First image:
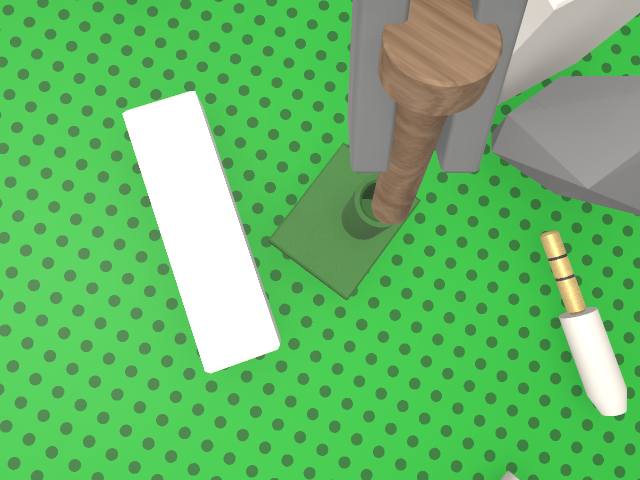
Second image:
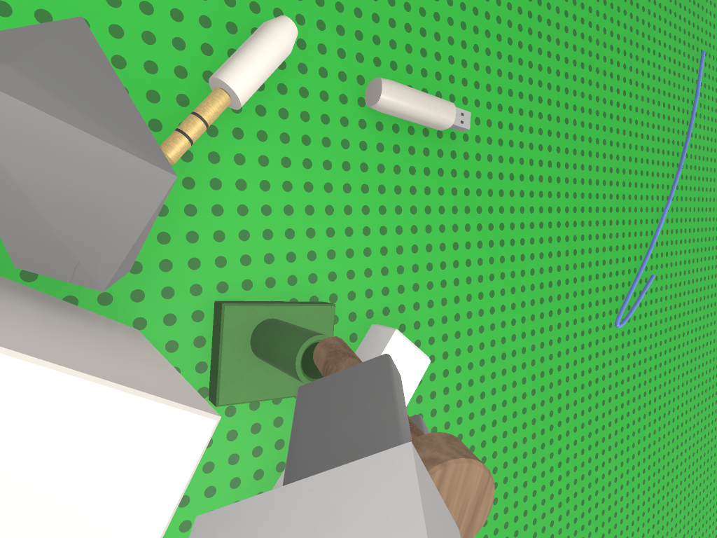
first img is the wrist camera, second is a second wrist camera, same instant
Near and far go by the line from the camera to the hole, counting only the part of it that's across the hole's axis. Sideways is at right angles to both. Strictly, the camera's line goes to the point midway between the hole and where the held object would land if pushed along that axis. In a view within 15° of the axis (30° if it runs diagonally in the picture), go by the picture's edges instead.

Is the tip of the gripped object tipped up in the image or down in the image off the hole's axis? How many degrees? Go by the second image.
up, 16°
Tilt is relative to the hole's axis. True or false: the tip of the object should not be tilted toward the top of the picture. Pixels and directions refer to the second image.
True
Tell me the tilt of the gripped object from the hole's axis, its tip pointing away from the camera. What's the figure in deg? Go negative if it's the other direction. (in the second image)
6
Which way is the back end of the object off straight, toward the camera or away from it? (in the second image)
Toward the camera, by 6°.
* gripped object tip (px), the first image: (390, 207)
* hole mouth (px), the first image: (381, 200)
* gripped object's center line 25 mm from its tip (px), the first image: (406, 156)
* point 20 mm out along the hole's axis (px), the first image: (397, 185)
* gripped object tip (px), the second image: (330, 353)
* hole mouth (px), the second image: (319, 360)
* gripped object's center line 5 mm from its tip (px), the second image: (336, 361)
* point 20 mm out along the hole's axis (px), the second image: (359, 378)
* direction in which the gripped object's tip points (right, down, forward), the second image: [-0.37, -0.24, 0.90]
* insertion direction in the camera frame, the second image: [-0.57, -0.04, 0.82]
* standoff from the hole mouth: 4.1 mm
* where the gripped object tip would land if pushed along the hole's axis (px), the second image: (323, 350)
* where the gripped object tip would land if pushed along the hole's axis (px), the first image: (387, 209)
